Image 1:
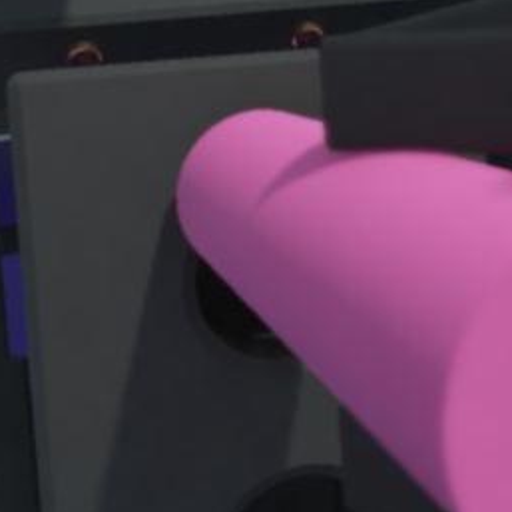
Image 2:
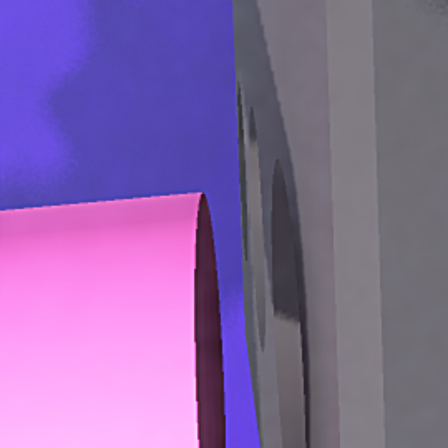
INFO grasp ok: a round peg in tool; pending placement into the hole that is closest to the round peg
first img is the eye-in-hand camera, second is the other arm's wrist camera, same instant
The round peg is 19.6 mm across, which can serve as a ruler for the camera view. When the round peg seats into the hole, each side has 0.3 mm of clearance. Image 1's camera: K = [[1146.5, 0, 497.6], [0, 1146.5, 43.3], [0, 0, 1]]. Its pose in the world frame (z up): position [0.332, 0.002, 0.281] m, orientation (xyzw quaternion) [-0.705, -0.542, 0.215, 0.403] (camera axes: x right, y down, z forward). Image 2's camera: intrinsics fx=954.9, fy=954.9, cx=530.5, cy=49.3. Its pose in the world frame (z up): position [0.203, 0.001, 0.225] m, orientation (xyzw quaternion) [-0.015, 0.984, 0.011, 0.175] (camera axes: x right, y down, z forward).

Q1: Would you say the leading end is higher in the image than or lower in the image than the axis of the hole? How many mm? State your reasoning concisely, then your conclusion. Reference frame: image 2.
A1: Leading end at x=212, y=385, hole at x=286, y=345
Gap along the axis ≈ 4.5 mm
Pushed straight in, it lands at x=302, y=373
Its miss has a component of 28.9 px down in the image
Scale that way ≈ 18.03 px/mm
Offset = 28.9 / 18.03 = 1.6 mm
So: lower, 1.6 mm
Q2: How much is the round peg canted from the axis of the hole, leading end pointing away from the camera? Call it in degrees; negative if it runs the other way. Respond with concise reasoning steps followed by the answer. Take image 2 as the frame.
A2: If it were straight, the round peg would be seen about 90° from end-on
It's seen about 94° from end-on
Its rear end leans 94 - 90 = 4° away from the camera, so its leading end points toward the camera
So: -4
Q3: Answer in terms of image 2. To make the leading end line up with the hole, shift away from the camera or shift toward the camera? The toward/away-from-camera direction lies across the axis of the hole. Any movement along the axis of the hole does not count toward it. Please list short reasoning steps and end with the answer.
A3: Image 2: leading end at x=212, y=385, hole at x=286, y=345
Image 1: leading end at x=262, y=193, hole at x=281, y=278
Let g be the gap along the axis, d the offset away from image 2's camera, and s the offset downward in image 2
s ≈ 1.6 mm
In image 2 it looks 3.7 mm out along the axis: 1.0 g + 0.07 d = 3.7
In image 1 it looks -7.6 mm out along the axis: 0.25 g + 0.85 d + 0.47 s = -7.6
Solving: g = 4.5 mm, d = -11.1 mm
So: away
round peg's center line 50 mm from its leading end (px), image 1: x=401, y=274
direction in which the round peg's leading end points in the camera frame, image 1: [-0.41, -0.01, 0.91]
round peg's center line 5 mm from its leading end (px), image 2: x=106, y=401
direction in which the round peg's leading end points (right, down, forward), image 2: [0.96, -0.06, 0.27]
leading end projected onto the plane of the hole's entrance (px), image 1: x=255, y=190
